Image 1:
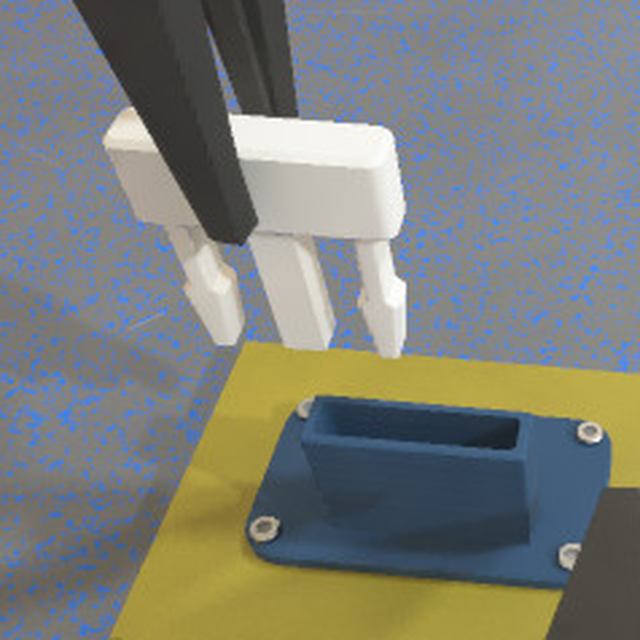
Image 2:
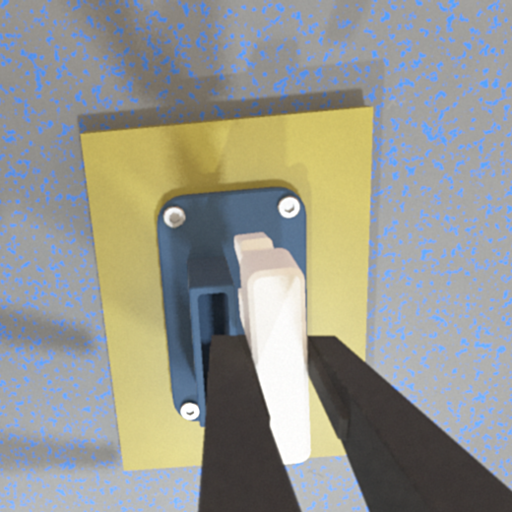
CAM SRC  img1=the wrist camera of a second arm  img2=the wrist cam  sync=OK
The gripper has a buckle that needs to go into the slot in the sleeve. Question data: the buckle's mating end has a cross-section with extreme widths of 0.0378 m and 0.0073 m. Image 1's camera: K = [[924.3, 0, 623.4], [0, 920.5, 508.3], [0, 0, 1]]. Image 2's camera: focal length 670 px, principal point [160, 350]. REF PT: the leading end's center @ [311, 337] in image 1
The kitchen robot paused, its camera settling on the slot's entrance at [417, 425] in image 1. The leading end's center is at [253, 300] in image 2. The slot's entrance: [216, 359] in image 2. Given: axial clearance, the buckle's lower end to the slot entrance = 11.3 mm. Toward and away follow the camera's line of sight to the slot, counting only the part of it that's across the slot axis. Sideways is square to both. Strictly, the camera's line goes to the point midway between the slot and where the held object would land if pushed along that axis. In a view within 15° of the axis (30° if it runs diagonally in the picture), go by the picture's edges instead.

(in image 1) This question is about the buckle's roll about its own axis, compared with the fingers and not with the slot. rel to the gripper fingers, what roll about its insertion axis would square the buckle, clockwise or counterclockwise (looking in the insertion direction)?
clockwise
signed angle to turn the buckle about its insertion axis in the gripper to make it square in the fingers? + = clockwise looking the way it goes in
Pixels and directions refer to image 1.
+6.9°
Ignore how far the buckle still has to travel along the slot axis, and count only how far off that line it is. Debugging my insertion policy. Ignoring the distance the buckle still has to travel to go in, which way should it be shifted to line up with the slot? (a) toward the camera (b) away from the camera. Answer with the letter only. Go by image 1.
a
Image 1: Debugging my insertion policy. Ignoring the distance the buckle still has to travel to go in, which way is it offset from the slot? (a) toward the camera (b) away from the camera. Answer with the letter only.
b
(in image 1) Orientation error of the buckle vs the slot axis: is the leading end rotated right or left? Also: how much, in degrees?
left, 1.2°
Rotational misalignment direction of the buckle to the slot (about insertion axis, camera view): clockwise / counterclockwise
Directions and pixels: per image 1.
counterclockwise
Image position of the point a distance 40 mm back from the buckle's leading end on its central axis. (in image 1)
[252, 144]
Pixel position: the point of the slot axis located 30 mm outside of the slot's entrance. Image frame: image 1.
[389, 306]
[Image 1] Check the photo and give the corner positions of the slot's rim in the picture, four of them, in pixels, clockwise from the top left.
[322, 401], [521, 418], [515, 451], [310, 433]
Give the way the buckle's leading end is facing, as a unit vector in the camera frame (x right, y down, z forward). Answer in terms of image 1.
[-0.05, 0.58, 0.81]
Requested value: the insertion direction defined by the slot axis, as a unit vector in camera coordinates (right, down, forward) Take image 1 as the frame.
[-0.03, 0.58, 0.82]
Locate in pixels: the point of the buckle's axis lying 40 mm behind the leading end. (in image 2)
[279, 370]
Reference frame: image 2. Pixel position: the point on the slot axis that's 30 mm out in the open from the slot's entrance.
[225, 410]
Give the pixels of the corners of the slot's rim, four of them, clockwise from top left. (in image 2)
[197, 294], [227, 291], [234, 419], [206, 421]
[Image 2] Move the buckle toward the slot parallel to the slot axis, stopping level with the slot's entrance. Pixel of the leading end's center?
[248, 286]
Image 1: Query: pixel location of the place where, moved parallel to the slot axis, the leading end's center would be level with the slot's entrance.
[325, 379]
